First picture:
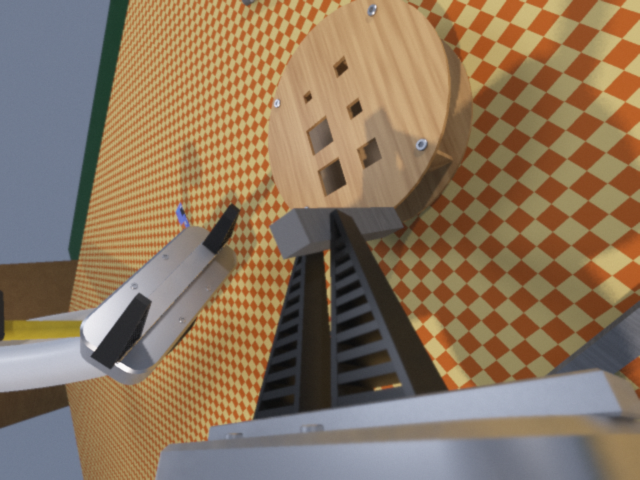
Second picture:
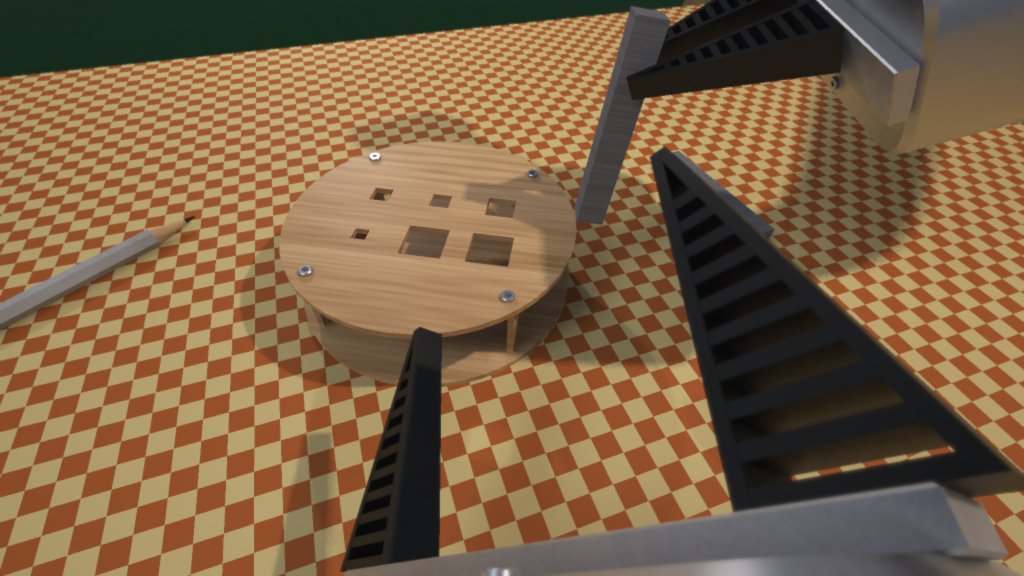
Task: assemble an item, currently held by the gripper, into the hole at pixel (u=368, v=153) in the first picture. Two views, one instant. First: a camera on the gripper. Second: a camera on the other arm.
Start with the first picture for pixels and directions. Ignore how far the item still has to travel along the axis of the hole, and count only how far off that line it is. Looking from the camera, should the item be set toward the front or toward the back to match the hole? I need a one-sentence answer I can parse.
It should be set toward the back.

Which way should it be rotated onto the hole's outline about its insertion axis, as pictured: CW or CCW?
CW

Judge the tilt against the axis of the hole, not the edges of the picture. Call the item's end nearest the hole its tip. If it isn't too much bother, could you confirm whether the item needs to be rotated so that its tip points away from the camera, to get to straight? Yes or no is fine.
No

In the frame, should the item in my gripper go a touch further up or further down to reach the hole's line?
up

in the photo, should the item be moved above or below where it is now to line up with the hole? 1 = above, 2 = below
1
